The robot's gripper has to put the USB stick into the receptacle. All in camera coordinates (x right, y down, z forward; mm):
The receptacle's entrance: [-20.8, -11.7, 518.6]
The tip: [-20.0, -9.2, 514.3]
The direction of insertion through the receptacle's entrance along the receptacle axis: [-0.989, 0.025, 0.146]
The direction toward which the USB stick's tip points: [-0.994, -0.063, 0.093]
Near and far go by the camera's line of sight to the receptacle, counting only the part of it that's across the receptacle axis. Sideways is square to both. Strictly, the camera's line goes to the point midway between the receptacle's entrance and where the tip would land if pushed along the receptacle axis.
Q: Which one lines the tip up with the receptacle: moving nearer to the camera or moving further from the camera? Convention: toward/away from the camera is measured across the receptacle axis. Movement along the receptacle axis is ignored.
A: further

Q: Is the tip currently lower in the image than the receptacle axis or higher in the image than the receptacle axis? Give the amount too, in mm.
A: 2.4 mm lower

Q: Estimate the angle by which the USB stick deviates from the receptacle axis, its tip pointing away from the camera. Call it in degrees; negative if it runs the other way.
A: -3

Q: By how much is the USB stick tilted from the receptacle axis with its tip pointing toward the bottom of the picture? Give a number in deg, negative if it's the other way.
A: -5
